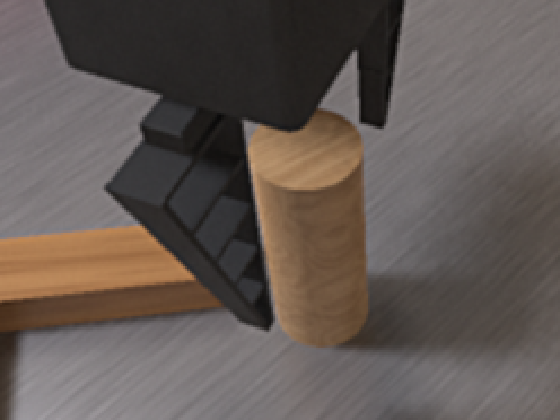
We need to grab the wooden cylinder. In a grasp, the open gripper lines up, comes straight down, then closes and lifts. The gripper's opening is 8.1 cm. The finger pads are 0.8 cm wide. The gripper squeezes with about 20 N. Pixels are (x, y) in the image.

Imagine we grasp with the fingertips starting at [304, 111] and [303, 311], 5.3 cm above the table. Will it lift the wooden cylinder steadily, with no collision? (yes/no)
yes
